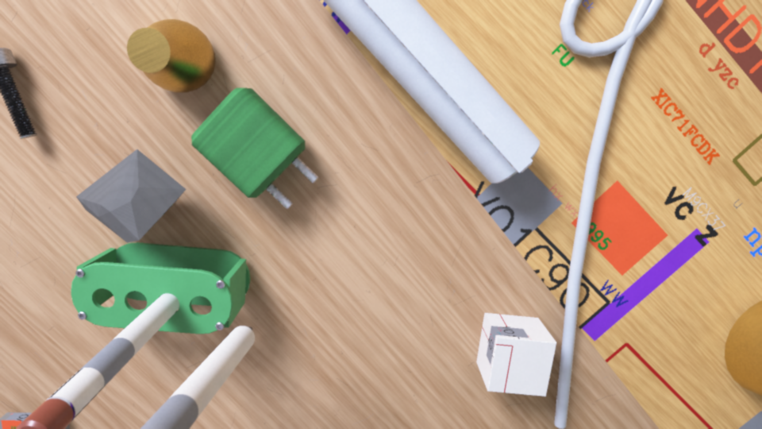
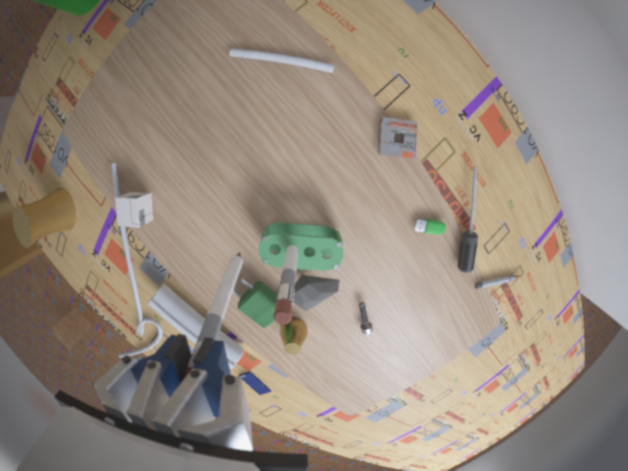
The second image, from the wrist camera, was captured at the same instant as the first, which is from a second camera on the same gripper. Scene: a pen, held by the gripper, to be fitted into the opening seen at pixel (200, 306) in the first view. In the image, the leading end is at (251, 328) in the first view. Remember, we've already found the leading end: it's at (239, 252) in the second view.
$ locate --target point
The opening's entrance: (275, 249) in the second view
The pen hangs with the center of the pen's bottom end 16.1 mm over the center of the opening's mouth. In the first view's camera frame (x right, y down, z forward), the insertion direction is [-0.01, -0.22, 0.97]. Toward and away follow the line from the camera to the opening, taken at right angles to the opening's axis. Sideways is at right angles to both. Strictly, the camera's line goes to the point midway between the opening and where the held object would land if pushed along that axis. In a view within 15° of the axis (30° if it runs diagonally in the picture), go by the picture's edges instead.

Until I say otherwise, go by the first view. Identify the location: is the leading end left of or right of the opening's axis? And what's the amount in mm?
28.1 mm right
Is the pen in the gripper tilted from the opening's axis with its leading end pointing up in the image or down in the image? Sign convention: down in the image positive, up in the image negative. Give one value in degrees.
8
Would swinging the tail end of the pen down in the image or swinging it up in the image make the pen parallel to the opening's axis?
Down
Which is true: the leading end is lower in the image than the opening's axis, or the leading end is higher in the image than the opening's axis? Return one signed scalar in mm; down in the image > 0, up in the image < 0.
3.6
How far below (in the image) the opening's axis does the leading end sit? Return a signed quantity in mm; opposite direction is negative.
3.6
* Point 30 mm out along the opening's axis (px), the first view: (176, 335)
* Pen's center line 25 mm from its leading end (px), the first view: (234, 347)
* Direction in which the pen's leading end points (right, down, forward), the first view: [0.00, -0.08, 1.00]
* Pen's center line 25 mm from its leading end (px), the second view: (233, 269)
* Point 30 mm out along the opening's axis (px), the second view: (270, 263)
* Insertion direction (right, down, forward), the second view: [-0.02, -0.33, 0.94]
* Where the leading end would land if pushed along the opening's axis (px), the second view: (244, 245)
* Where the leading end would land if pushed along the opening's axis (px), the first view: (259, 313)
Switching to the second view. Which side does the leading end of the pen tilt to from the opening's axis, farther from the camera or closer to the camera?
Closer
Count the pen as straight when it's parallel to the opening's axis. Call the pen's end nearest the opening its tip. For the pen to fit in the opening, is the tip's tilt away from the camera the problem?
No
